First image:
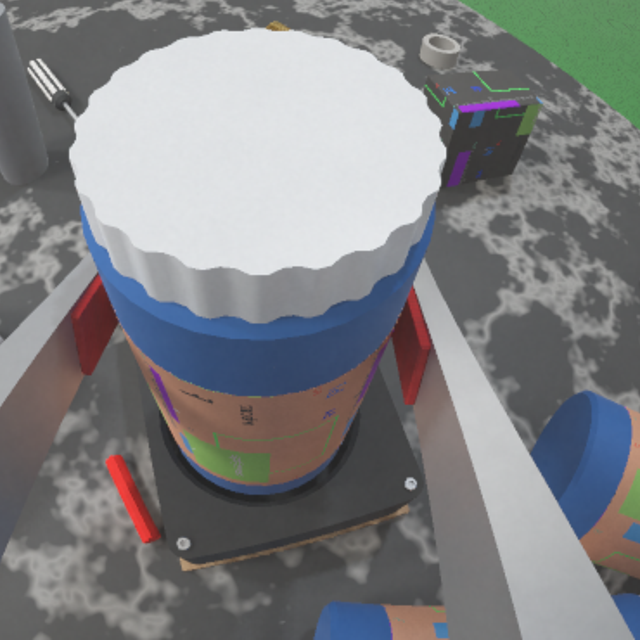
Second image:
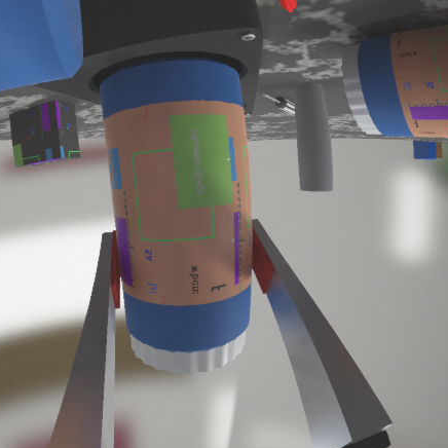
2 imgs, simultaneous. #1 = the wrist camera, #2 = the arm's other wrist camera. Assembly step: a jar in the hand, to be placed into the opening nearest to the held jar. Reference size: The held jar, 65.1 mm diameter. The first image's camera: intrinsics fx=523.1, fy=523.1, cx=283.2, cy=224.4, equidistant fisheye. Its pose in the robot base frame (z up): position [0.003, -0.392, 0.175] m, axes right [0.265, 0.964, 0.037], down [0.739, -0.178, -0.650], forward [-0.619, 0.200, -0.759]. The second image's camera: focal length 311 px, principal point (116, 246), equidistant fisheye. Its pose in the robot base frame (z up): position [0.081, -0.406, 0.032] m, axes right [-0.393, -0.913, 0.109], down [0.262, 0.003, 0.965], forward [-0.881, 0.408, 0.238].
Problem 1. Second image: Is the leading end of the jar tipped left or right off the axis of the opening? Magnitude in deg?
0 degrees

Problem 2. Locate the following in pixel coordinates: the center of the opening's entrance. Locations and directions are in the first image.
(259, 408)

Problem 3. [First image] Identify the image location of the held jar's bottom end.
(259, 410)

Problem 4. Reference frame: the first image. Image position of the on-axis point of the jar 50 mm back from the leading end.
(258, 351)

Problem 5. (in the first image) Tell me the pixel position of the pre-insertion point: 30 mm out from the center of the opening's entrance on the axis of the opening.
(259, 376)

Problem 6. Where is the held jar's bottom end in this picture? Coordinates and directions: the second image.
(168, 79)

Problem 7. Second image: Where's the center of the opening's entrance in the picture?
(168, 79)

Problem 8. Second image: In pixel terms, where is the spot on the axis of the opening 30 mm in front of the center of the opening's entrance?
(175, 140)

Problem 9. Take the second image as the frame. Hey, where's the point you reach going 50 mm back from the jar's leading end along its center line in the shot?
(180, 182)

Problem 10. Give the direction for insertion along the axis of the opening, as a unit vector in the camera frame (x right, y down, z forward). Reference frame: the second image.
[-0.11, -0.97, -0.24]

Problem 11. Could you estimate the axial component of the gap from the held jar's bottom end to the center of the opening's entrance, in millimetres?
0.2 mm

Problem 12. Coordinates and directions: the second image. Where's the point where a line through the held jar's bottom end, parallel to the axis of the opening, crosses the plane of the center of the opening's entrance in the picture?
(168, 78)

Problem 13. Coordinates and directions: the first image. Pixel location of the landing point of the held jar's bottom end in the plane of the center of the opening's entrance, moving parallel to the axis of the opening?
(259, 411)

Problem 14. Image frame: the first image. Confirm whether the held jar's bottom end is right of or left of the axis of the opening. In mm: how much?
left, 0.2 mm
